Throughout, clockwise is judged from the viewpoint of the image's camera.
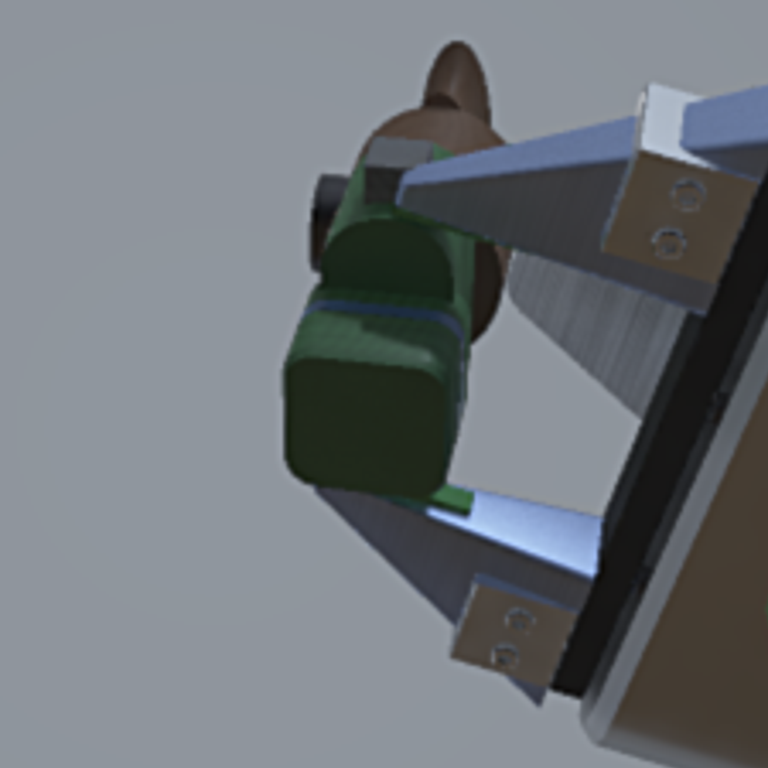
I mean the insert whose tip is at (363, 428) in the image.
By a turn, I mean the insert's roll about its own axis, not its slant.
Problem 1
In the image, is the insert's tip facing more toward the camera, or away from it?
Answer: Toward
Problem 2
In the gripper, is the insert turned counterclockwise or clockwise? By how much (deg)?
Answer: Counterclockwise, 13 degrees
